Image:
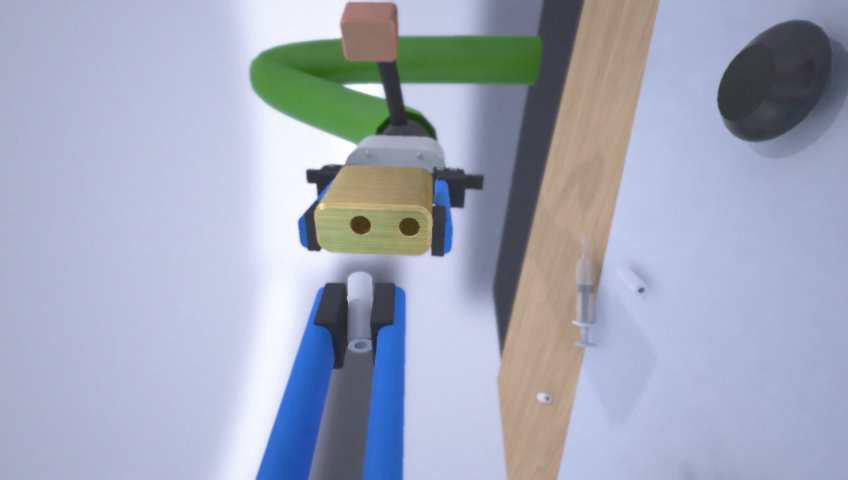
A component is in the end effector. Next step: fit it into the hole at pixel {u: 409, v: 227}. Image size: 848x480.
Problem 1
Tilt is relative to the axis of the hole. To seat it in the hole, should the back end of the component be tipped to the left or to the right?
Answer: left

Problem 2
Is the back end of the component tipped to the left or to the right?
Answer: right

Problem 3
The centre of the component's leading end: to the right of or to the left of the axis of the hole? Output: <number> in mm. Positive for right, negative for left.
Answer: -14.2

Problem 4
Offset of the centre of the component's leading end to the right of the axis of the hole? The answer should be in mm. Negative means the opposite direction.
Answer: -14.2

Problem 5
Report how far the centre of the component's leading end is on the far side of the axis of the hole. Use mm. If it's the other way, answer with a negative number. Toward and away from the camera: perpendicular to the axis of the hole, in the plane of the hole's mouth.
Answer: +3.6

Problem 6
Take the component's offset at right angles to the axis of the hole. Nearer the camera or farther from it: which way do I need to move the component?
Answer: Nearer the camera.

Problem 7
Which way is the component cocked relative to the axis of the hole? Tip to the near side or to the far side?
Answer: Near side

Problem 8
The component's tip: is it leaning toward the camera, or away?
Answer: toward
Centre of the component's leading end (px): (359, 279)
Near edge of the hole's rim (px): (411, 218)
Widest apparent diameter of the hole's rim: 21 px
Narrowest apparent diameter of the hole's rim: 18 px
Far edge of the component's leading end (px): (358, 287)
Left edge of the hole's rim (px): (399, 225)
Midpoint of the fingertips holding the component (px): (362, 305)
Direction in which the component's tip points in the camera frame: [-0.12, -0.68, 0.73]
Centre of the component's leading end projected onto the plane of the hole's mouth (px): (374, 228)
